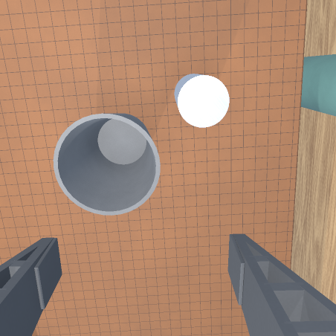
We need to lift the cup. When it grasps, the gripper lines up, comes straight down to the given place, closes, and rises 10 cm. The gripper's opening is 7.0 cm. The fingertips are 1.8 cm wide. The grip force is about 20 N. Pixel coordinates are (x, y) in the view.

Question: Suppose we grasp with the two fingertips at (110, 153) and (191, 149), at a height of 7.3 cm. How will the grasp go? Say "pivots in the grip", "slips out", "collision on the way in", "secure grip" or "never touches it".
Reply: secure grip
